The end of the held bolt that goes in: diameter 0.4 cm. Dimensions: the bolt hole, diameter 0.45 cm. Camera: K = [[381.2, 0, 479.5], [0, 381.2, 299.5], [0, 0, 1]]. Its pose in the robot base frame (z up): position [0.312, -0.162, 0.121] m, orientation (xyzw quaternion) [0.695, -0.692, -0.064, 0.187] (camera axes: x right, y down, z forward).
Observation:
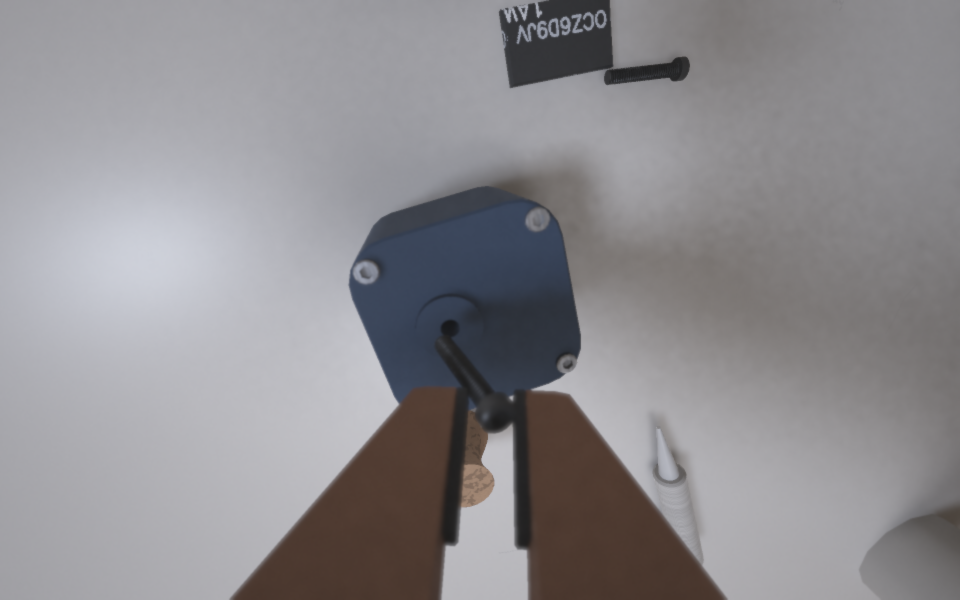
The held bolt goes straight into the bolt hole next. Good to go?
No. Swing the held bolt's back end 16° to the left and 7° nearer to the camera, pivoting on its tip. Move the held bolt 2.2 mm to the right and 1.4 mm further from the camera. Then slide it straight in.
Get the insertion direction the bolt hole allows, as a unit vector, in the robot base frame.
[0.00, 0.00, -1.00]
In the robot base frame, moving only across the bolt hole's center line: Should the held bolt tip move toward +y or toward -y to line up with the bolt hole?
-y
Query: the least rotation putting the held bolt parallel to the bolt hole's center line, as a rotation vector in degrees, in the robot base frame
[-17, 4, 0]
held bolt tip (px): (442, 343)
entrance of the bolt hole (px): (450, 328)
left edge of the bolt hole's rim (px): (440, 330)
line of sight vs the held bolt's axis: 37°
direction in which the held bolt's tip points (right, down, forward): [-0.45, -0.39, 0.81]
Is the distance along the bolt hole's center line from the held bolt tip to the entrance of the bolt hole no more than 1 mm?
no
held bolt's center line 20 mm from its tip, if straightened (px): (453, 401)
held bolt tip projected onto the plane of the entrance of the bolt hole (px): (439, 325)
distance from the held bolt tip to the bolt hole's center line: 2.6 mm
